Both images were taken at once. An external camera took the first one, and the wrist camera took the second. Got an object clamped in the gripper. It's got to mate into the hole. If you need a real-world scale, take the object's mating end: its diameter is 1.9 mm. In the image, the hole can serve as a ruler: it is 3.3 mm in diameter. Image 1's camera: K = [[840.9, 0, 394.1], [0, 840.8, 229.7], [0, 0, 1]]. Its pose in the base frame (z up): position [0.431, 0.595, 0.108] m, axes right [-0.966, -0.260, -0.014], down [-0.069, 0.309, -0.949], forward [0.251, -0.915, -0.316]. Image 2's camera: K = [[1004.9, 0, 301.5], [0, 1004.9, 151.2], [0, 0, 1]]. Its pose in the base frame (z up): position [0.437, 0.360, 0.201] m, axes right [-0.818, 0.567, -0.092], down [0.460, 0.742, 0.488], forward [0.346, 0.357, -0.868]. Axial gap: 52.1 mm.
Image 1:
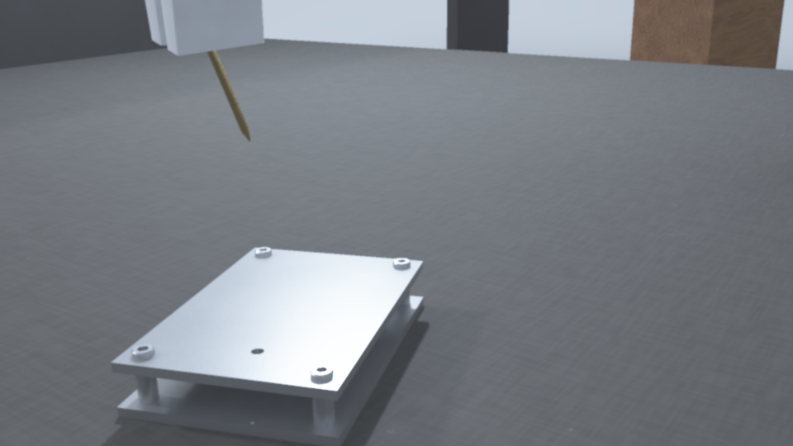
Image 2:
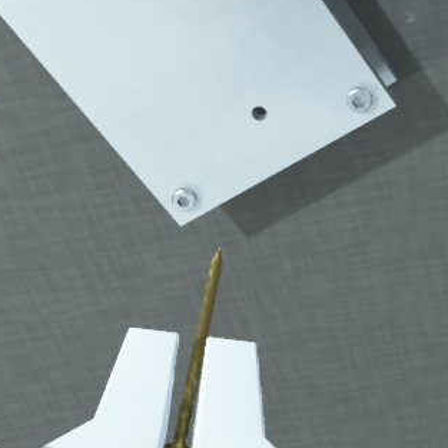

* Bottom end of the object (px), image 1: (249, 141)
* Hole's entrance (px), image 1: (257, 351)
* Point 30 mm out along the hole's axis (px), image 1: (249, 235)
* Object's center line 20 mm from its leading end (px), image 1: (215, 59)
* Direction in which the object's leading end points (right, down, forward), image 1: [0.29, 0.83, 0.48]
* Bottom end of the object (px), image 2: (219, 249)
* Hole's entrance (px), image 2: (259, 113)
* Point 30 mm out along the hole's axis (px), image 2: (238, 187)
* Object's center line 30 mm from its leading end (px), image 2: (184, 418)
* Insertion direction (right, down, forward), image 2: [0.09, -0.49, 0.87]
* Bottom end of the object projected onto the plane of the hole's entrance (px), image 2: (260, 106)
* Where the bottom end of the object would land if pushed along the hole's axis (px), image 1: (264, 349)

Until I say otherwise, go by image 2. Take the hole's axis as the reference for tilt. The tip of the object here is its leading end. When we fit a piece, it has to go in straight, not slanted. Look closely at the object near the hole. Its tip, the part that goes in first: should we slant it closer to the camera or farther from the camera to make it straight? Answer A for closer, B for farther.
B

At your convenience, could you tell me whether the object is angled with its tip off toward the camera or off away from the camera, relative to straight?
Toward

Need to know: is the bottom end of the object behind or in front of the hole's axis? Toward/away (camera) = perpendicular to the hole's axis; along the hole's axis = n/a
In front

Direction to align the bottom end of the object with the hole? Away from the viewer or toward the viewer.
Away
